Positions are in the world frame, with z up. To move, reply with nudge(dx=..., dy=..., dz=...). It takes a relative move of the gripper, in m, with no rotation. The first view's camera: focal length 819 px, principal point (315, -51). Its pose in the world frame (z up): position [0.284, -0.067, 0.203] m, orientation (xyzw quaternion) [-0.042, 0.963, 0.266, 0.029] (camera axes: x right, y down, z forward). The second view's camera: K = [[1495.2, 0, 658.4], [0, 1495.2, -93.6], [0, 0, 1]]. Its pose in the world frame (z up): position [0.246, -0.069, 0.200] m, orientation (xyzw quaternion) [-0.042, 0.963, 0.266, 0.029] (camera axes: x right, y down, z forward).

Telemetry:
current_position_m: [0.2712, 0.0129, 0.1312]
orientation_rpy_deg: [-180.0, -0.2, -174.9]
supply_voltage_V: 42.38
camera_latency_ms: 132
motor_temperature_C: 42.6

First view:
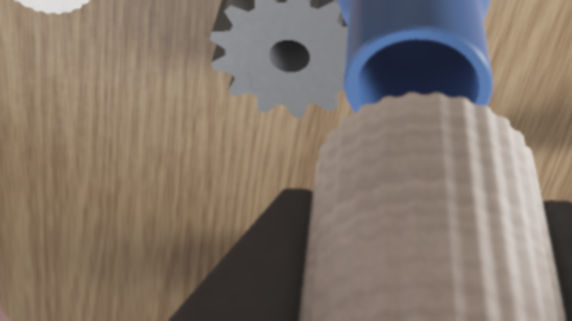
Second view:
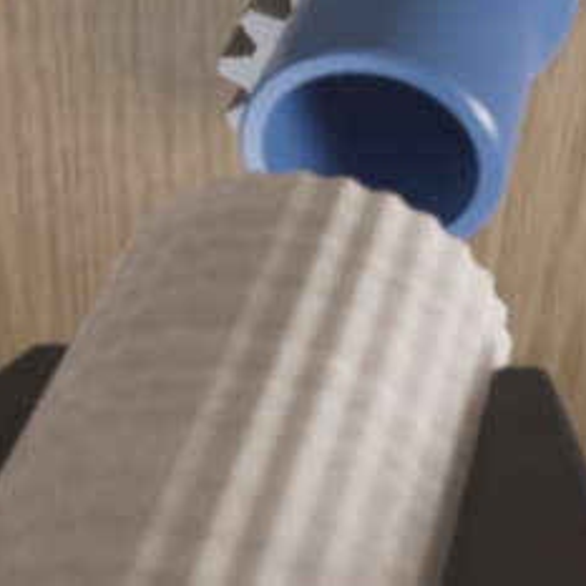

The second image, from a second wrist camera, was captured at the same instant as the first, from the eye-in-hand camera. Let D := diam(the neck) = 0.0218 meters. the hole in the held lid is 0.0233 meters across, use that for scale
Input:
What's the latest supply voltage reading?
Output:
42.38 V
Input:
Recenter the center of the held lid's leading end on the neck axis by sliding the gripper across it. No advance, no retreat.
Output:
nudge(dx=0.0003, dy=0.0001, dz=0.0000)
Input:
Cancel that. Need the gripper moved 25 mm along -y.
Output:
nudge(dx=0.0000, dy=-0.0250, dz=0.0000)
